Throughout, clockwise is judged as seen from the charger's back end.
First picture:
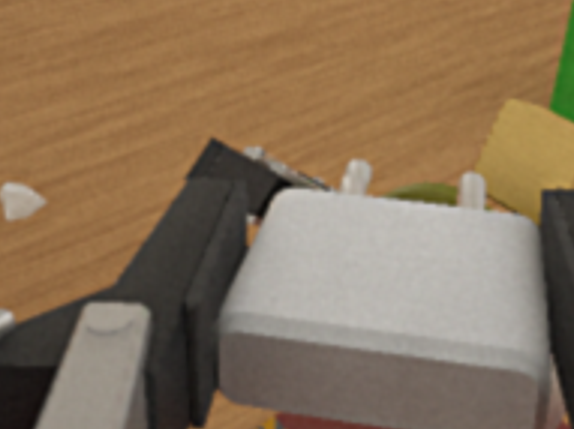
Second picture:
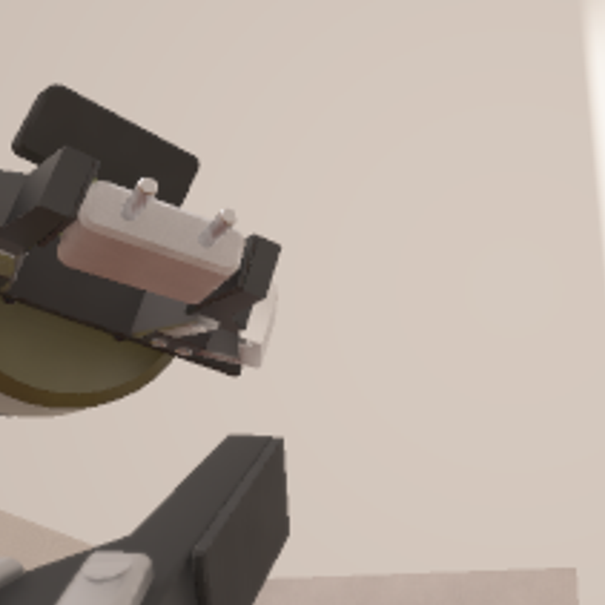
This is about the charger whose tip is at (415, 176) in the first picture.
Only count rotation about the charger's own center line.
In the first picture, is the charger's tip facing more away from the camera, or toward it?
Away
